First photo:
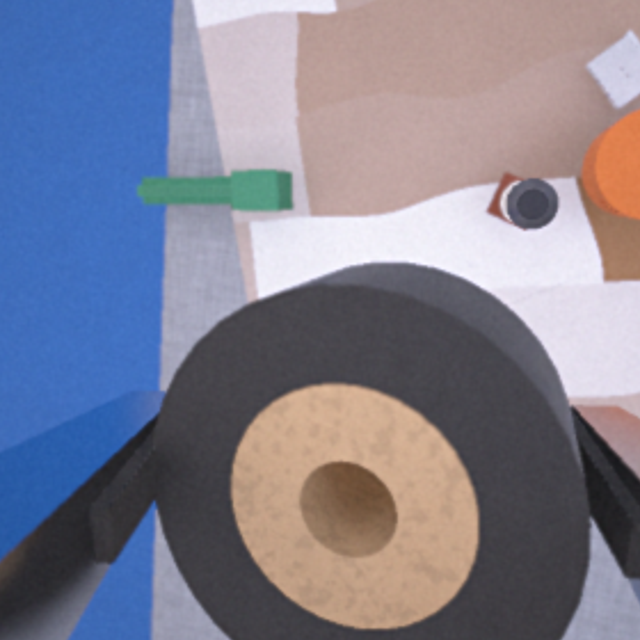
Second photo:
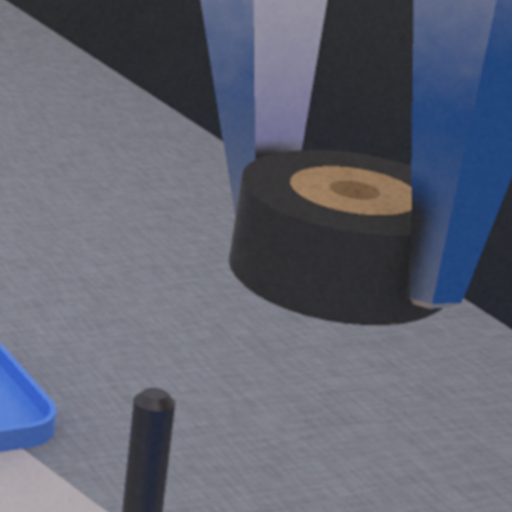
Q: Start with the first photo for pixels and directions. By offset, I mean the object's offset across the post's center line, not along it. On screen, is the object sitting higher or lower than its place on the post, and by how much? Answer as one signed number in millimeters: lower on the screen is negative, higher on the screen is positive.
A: -29 mm
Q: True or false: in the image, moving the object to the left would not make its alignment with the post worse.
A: False
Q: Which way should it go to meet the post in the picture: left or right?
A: Right
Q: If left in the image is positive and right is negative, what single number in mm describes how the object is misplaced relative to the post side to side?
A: +18 mm
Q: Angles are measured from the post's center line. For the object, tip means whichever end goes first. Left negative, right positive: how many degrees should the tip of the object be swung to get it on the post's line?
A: -2°
